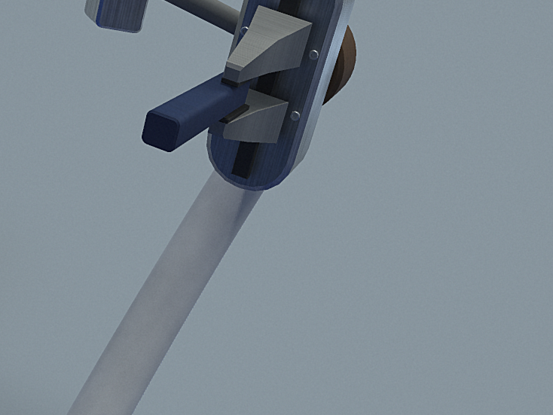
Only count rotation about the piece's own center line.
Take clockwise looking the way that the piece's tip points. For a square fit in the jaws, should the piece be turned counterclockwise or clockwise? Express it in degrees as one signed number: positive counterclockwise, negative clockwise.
0
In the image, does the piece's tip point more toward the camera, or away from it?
Toward
